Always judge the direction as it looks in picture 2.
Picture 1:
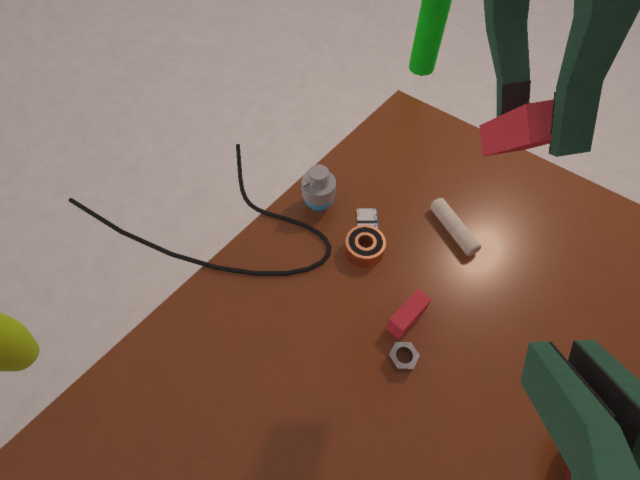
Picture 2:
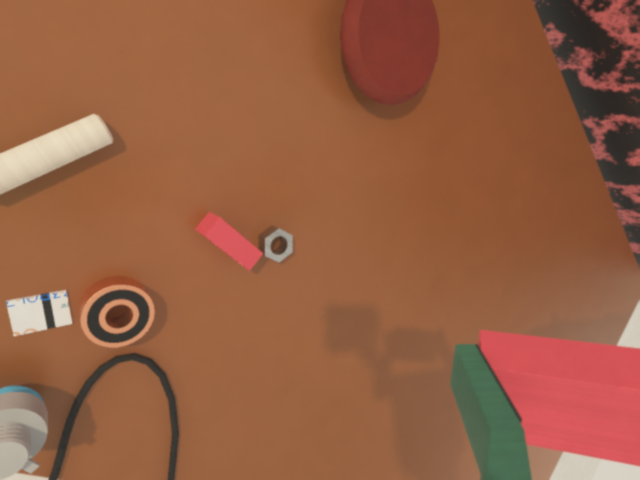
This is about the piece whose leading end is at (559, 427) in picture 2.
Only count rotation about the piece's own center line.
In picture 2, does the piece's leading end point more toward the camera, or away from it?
away
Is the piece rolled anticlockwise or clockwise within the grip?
clockwise
